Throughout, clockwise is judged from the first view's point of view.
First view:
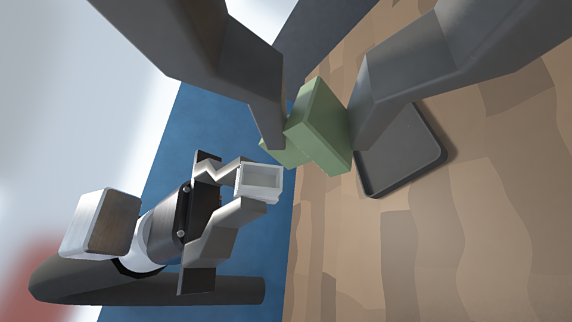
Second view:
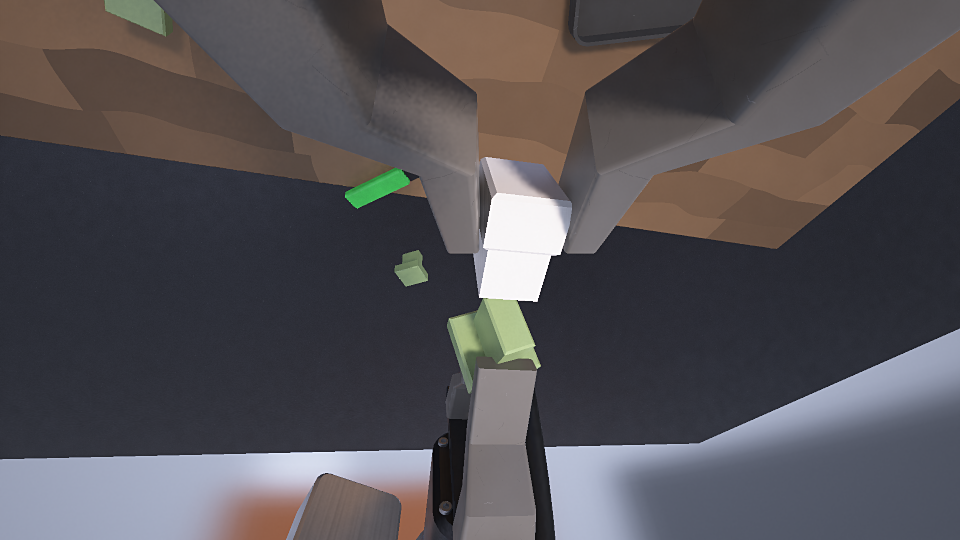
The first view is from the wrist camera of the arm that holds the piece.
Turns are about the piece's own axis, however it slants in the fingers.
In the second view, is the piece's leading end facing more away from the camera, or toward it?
Toward
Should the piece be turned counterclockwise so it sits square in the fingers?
Yes
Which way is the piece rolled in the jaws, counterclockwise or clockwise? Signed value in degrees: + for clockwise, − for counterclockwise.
+19
